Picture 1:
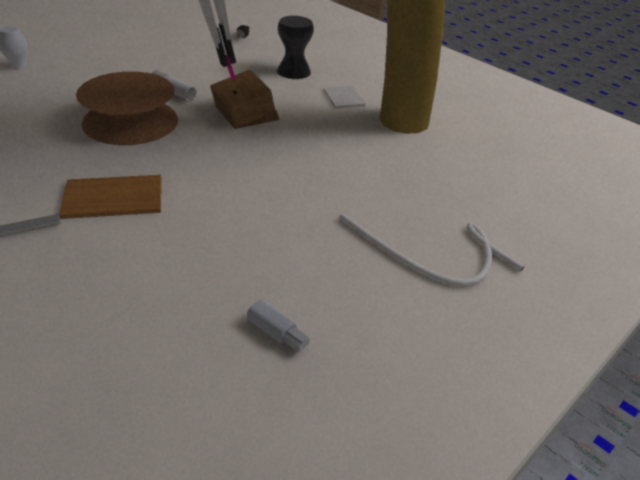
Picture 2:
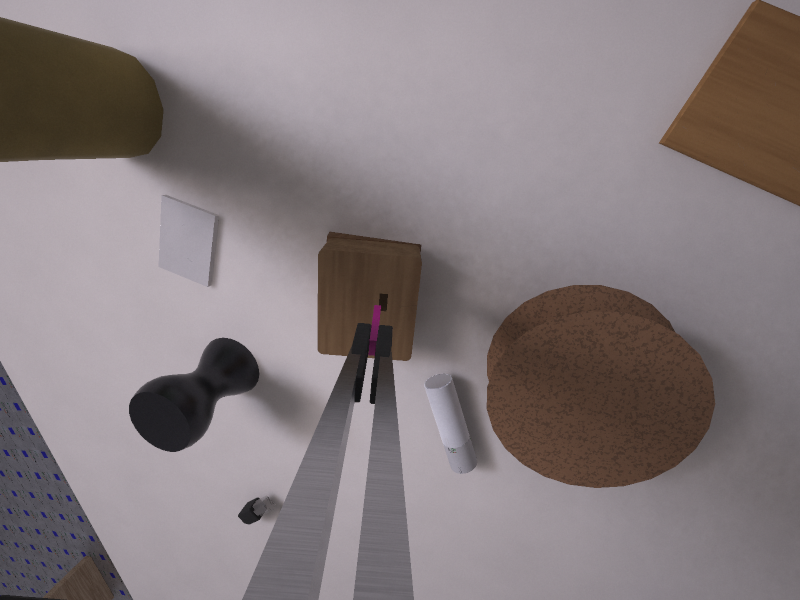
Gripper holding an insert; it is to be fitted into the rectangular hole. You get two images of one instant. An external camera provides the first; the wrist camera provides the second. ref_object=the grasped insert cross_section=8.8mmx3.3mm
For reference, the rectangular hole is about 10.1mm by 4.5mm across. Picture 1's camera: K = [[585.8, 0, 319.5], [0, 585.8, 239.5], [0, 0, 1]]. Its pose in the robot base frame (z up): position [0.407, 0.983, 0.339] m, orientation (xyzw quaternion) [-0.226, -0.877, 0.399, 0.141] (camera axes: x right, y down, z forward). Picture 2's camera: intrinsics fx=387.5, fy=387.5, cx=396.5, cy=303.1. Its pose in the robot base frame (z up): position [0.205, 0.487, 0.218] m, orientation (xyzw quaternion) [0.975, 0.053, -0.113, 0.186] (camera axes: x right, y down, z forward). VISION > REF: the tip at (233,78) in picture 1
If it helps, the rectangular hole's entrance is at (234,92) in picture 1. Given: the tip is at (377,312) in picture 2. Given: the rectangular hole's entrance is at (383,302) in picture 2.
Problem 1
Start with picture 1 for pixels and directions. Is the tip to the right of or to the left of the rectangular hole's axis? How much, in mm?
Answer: 2.6 mm right
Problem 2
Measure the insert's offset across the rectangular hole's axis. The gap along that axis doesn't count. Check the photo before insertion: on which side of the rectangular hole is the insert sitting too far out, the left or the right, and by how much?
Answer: The right, 2.6 mm
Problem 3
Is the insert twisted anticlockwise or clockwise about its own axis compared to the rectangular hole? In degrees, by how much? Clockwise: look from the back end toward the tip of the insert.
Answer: 0.8° clockwise
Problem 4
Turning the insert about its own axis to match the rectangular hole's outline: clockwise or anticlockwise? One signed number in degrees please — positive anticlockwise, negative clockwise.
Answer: 0.8
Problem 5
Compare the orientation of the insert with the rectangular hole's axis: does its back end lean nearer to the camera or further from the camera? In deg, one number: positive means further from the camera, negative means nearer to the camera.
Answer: 12.6
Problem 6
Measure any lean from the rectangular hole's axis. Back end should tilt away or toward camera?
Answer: toward
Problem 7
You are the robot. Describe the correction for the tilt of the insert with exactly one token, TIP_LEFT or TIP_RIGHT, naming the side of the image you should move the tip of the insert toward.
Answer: TIP_LEFT
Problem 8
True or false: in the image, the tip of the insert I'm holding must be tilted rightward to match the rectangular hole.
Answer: False
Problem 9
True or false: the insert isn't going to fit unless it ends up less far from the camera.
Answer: False
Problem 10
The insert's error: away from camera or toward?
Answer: Toward the camera.
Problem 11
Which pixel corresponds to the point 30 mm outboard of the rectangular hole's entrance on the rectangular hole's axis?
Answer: (228,68)
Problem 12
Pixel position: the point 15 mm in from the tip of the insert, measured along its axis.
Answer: (229,65)
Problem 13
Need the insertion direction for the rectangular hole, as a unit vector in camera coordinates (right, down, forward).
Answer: [0.13, 0.68, 0.72]
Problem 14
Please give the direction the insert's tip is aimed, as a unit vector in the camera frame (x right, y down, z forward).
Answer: [0.24, 0.80, 0.55]
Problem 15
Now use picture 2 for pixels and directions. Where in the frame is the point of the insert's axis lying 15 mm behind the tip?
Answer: (374,331)
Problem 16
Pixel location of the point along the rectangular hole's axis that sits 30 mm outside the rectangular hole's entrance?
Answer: (380,326)
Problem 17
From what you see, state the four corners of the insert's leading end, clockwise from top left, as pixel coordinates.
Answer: (374,304), (381,305), (379,319), (373,319)
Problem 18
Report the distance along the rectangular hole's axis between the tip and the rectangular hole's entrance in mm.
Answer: 17.7 mm
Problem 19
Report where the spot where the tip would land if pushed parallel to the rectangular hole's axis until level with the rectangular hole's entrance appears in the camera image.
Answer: (379,299)
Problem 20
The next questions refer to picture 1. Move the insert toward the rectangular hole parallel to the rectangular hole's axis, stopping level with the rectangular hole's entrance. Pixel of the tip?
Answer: (237,92)
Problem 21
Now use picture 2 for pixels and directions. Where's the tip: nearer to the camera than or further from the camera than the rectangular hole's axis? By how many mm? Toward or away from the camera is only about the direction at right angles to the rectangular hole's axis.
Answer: 1.5 mm nearer
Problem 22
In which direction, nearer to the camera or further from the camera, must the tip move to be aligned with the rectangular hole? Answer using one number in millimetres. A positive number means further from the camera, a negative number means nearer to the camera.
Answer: 1.5
